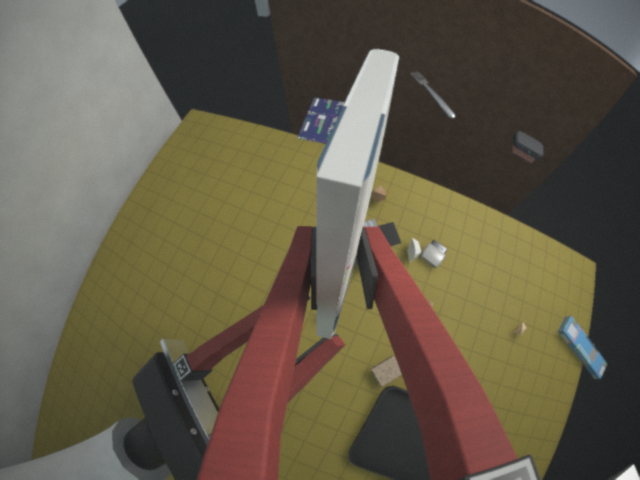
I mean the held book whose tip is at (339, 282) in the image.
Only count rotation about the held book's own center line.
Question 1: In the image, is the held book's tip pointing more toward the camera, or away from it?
Away
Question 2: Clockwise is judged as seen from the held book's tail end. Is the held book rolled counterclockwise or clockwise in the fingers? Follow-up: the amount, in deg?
Clockwise, 17 degrees
